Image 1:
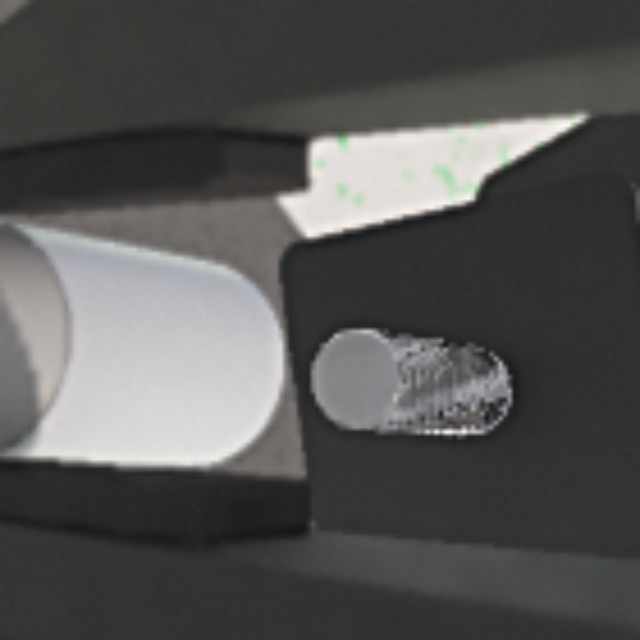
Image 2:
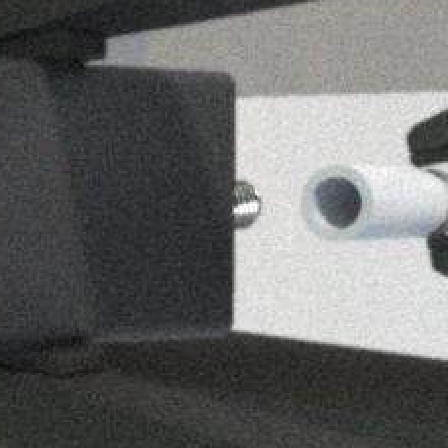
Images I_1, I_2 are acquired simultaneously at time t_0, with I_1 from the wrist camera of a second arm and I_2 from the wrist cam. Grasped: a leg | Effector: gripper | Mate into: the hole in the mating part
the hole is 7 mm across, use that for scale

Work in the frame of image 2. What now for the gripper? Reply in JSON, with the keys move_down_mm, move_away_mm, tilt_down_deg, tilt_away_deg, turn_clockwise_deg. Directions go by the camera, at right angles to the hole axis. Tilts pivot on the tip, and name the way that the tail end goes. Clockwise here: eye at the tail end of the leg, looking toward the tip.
{"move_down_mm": -0.2, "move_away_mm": 0.0, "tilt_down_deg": 0, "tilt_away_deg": 0, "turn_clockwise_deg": 0}
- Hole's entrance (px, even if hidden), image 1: [191, 363]
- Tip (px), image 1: [355, 378]
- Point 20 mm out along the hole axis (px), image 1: [356, 381]
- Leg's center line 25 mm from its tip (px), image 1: [504, 395]
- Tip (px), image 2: [241, 204]
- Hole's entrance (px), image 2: [335, 203]
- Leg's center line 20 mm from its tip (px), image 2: [122, 204]
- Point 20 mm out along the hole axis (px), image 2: [240, 203]
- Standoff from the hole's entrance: 19.9 mm
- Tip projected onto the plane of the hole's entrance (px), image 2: [335, 204]
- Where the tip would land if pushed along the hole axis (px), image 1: [191, 359]
